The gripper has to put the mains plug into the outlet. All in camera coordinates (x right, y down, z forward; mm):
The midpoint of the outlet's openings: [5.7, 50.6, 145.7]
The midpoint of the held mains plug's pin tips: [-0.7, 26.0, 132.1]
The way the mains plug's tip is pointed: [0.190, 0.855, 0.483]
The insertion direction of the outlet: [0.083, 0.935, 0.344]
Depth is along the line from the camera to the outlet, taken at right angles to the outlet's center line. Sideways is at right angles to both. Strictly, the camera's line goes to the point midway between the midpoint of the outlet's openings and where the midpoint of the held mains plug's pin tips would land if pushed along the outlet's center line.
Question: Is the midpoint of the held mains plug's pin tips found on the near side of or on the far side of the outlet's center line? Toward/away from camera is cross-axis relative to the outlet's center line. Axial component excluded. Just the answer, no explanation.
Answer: Near side
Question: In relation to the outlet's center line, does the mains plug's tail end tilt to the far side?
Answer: No
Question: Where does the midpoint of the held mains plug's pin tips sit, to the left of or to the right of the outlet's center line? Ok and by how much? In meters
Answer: Left, 0.0043 m
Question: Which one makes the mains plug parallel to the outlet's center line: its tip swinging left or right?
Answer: Left
